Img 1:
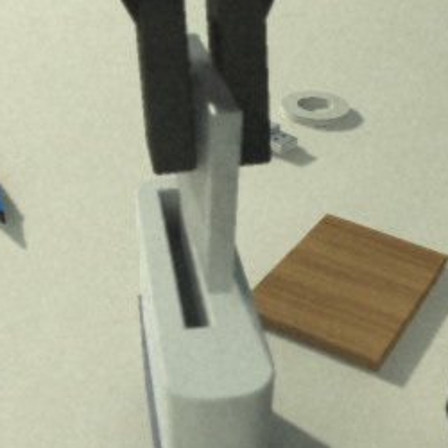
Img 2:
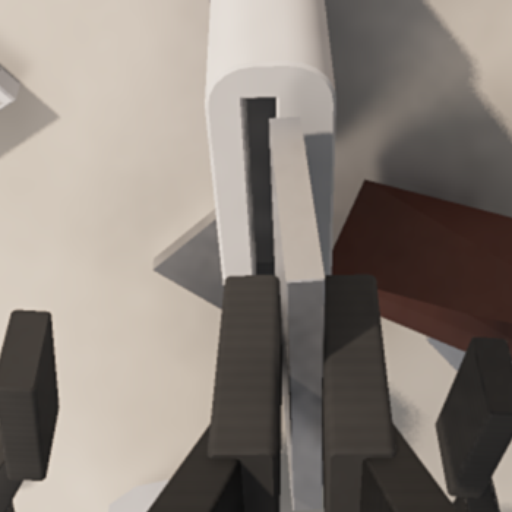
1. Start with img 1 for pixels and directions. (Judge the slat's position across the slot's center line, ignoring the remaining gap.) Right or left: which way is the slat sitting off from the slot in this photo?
right

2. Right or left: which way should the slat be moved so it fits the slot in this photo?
left

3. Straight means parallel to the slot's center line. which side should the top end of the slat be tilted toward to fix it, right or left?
left

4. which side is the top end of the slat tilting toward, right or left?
right

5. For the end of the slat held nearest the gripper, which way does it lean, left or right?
right

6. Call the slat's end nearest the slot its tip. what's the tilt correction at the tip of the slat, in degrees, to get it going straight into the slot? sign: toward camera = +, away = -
-4°
